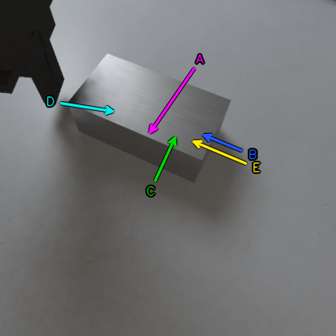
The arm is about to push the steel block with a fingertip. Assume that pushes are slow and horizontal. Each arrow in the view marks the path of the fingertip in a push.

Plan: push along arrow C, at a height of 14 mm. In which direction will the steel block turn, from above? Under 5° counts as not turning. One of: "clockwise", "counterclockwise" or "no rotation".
counterclockwise
